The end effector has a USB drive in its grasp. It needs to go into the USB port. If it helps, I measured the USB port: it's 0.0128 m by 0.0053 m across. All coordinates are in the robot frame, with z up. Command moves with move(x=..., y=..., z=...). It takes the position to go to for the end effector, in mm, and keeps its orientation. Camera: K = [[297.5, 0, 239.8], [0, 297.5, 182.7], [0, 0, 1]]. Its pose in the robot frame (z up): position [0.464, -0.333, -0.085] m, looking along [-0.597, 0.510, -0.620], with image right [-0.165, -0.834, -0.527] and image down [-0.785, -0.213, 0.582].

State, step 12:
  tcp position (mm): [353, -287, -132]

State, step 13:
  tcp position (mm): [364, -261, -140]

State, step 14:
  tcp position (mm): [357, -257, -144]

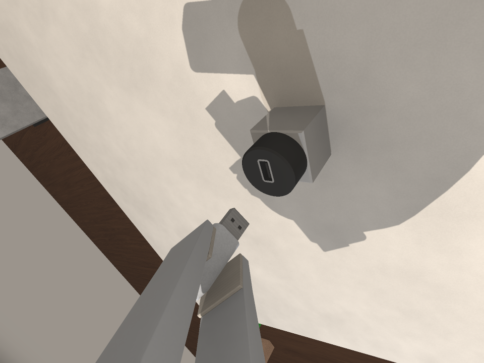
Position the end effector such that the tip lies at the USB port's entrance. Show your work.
Now at [357, -257, -144]
Move by [10, -2, -27]
x: 357 + 10 = 367
y: -257 - 2 = -259
z: -144 - 27 = -171
Answer: move(x=367, y=-259, z=-171)
